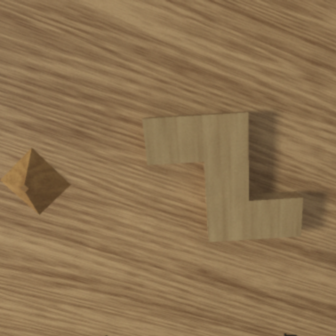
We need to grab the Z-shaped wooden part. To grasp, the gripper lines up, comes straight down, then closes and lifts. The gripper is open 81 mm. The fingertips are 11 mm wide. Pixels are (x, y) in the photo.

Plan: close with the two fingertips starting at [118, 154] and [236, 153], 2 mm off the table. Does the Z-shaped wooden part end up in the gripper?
No
